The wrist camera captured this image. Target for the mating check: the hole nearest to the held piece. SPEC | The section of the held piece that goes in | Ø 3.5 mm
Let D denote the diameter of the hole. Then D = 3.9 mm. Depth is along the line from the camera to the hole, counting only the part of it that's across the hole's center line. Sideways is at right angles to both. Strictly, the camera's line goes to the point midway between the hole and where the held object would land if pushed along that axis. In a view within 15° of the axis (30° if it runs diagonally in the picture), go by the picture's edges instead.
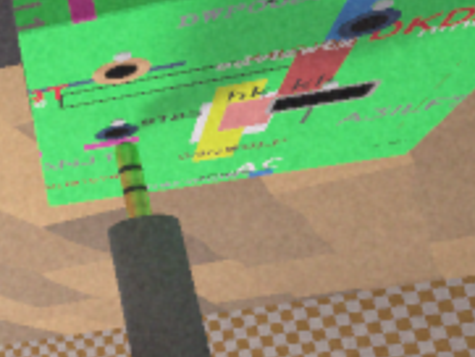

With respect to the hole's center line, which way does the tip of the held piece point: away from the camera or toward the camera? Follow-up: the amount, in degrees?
Away, 5 deg
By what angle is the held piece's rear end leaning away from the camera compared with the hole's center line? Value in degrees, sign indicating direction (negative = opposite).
-5
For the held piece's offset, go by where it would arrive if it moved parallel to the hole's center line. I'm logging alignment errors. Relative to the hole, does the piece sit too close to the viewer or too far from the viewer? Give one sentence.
It sits too far from the viewer.
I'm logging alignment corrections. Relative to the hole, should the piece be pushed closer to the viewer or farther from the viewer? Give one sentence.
It should be pushed closer to the viewer.
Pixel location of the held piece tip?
(124, 144)
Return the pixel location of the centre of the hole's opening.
(116, 132)
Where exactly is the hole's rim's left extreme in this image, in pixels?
(103, 135)
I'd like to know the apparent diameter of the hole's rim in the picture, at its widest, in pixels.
27 px
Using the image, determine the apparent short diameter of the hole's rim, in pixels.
9 px
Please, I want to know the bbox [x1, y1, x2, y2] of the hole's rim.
[103, 127, 129, 137]
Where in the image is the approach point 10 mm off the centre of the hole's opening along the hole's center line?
(128, 192)
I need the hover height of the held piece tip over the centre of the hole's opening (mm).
1.5 mm
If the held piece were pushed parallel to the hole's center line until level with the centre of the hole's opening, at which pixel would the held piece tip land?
(123, 135)
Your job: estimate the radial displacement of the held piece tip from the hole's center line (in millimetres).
2.2 mm
